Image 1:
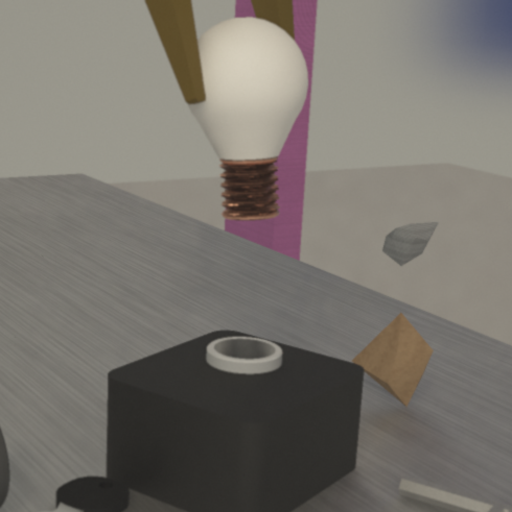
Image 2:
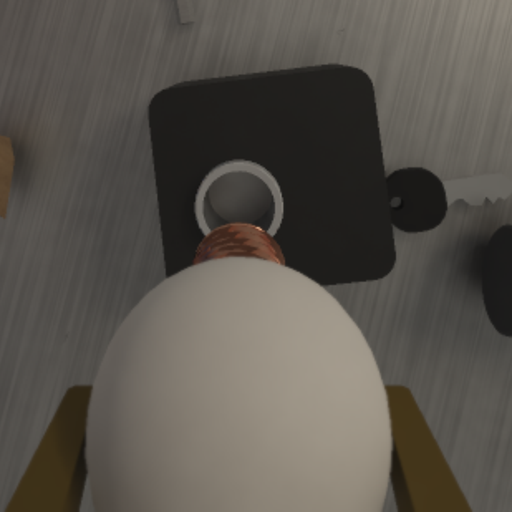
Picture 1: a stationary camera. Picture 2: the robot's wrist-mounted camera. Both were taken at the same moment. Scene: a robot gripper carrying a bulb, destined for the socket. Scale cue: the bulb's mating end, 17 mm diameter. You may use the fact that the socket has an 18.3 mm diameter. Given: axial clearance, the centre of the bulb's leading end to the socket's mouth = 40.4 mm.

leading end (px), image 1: (250, 215)
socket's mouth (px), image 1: (244, 348)
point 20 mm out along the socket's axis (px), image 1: (248, 283)
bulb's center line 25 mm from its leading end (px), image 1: (247, 127)
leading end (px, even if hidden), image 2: (238, 265)
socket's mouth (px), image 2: (238, 207)
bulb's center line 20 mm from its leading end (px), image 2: (238, 329)
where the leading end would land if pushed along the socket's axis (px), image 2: (243, 205)
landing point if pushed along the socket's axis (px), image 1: (243, 349)
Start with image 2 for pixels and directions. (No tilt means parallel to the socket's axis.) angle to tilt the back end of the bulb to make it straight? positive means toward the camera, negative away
+5°
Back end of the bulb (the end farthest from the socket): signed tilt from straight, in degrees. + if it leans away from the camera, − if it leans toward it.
5°
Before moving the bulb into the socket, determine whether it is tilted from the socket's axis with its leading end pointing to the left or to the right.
left
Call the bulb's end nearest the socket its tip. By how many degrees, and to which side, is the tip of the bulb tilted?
2° to the left
